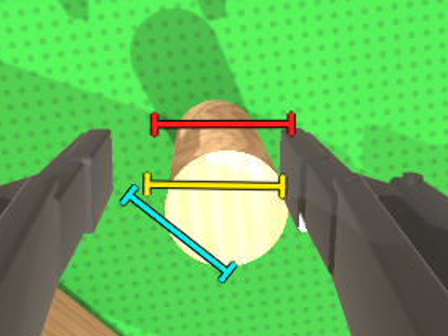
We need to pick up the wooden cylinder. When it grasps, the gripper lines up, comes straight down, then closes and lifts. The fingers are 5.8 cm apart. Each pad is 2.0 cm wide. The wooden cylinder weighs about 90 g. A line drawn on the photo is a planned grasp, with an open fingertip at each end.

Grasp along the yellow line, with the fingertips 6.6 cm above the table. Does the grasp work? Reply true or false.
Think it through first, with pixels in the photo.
Open fingertips: (147, 184) and (282, 186)
Way in: clear.
The fingers overlap it by 2.1 cm from their tips.
Width at the pads: 4.6 cm
Once gripped, the pads press on it head-on.
Weight: about 90 g
Center of mass: (220, 167), 0.1 cm horizontally from the middle of where it's gripped
The pads can hold that.
Answer: true
